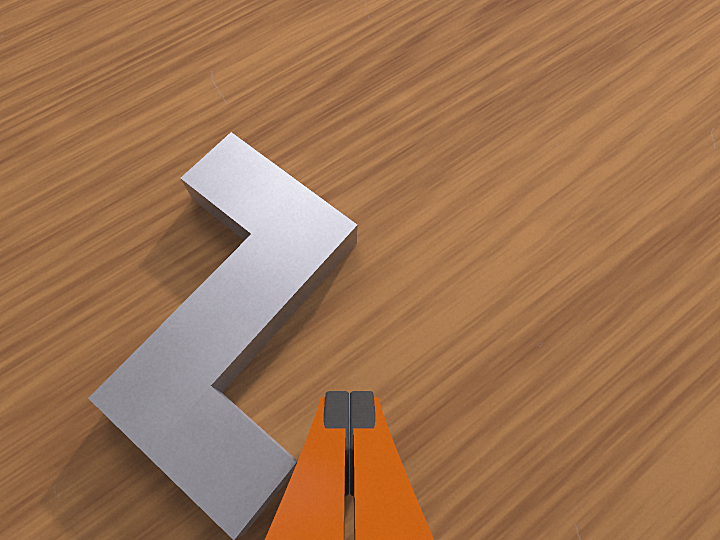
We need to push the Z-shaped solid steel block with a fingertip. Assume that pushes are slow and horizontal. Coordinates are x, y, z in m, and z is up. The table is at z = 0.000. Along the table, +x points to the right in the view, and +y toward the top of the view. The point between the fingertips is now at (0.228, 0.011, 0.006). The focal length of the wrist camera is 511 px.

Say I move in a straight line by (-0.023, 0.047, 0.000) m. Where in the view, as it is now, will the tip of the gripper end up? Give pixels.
(272, 245)

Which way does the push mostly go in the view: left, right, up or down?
up

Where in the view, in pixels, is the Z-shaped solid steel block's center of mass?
(237, 312)

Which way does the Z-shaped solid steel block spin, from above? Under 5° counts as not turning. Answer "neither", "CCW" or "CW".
CCW

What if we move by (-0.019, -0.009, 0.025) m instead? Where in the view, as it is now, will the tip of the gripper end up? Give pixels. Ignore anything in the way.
(255, 444)
